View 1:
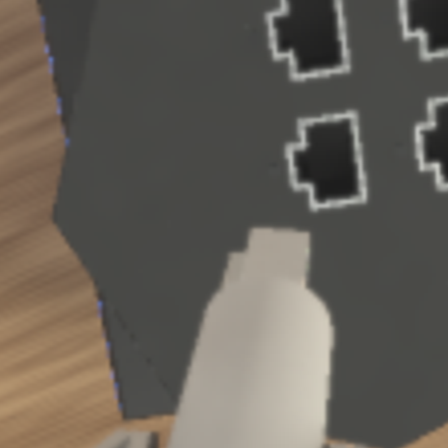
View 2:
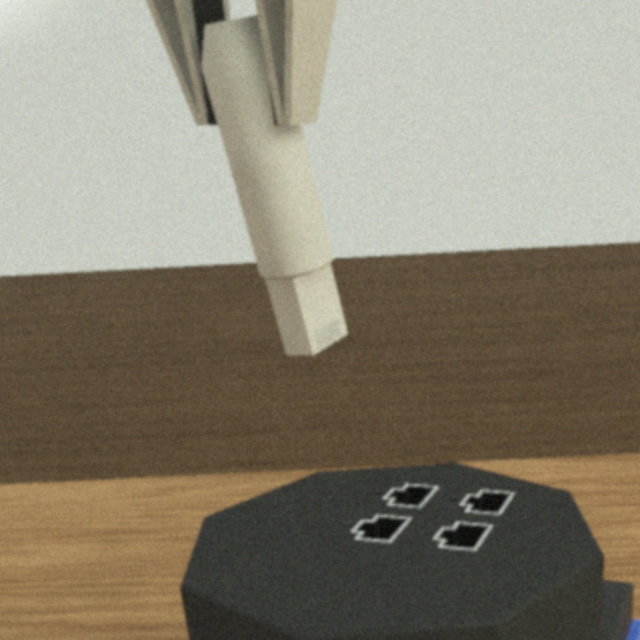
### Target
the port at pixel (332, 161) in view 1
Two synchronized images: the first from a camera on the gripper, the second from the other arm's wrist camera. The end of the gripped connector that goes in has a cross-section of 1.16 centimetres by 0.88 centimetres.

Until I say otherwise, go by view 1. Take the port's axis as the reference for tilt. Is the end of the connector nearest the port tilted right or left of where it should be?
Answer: right
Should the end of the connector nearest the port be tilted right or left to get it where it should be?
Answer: left
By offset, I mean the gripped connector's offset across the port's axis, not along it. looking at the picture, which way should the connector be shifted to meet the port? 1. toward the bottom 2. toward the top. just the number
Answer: 2
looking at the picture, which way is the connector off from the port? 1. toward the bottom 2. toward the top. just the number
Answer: 1
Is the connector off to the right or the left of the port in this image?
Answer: The left
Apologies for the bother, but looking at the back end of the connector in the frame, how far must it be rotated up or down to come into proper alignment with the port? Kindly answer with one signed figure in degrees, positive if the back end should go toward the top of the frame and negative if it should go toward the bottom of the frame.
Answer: +8°
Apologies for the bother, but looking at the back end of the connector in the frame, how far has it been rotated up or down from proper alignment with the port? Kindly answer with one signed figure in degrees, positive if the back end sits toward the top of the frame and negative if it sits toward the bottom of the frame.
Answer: -8°
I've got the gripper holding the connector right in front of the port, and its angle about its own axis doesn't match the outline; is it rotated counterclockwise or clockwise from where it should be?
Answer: It's rotated 13° clockwise from where it should be.
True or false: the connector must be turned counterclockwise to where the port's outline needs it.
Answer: True
